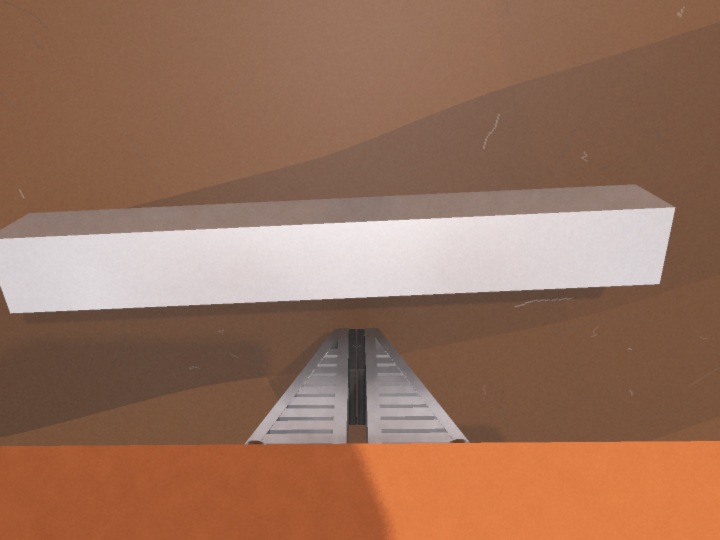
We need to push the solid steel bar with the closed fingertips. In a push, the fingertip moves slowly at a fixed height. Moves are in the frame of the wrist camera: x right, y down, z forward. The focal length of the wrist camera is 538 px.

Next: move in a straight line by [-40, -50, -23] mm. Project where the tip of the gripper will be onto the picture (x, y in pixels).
[188, 160]

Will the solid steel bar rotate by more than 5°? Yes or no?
Yes

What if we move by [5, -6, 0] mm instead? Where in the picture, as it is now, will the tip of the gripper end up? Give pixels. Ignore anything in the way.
[375, 331]

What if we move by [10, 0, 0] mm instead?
[393, 354]
